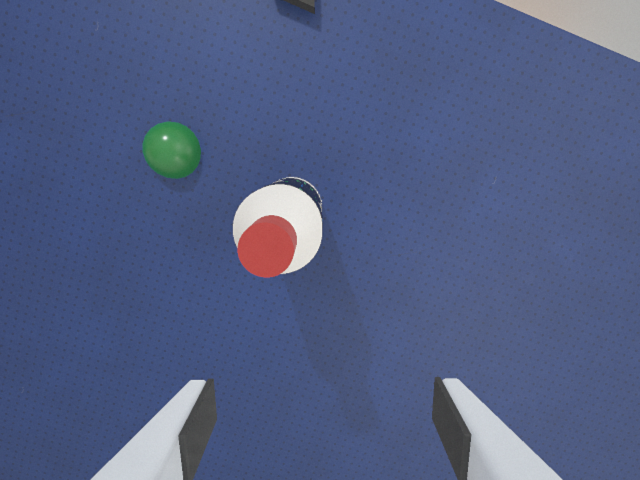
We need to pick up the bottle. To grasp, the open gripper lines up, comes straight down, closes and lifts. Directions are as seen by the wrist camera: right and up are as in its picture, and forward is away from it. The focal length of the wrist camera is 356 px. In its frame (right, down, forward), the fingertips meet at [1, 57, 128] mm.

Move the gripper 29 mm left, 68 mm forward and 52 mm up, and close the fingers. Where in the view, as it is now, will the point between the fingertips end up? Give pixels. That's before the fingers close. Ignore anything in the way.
[270, 249]

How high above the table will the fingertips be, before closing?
140 mm

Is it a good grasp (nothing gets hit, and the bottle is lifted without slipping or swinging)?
Yes.

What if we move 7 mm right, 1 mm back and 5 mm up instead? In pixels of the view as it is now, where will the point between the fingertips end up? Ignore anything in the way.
[342, 384]

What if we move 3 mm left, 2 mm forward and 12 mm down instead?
[315, 428]

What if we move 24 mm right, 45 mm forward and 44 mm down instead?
[371, 447]

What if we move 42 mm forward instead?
[323, 359]

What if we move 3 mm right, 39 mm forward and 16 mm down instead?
[328, 395]

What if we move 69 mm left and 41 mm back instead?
[42, 473]
